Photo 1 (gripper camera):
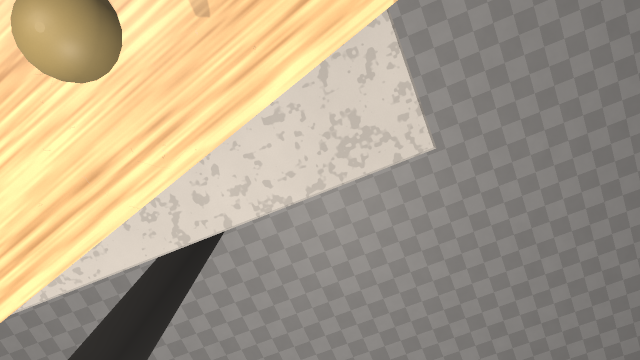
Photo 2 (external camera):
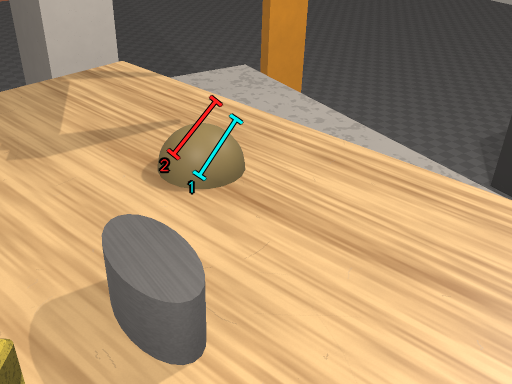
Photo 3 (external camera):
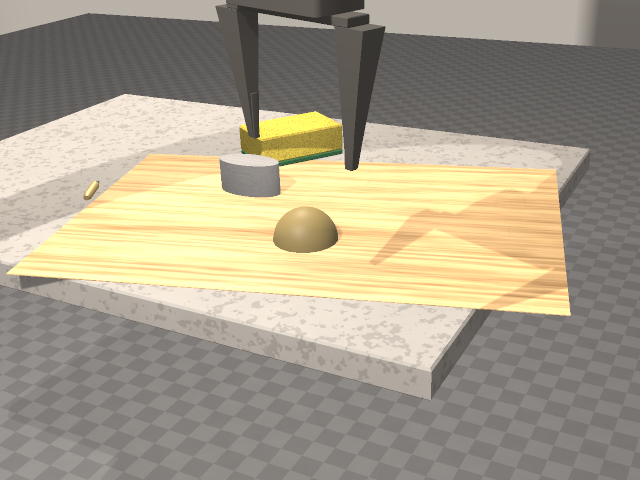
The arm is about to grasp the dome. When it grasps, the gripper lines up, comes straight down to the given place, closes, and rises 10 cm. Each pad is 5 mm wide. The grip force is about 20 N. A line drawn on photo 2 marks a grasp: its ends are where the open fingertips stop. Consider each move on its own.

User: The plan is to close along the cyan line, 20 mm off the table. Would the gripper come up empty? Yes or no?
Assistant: Yes

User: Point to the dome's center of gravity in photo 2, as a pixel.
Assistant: [201, 152]

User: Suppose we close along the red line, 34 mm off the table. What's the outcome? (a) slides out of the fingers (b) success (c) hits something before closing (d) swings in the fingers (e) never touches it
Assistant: e
